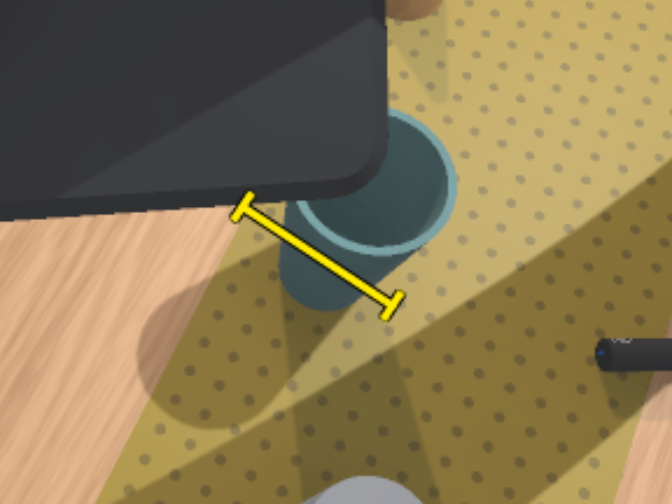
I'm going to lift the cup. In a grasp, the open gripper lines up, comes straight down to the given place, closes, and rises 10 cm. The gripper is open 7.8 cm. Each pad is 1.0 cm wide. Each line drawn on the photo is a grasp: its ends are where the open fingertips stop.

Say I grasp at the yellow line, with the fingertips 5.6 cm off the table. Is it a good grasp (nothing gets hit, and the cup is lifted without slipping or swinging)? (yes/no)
yes
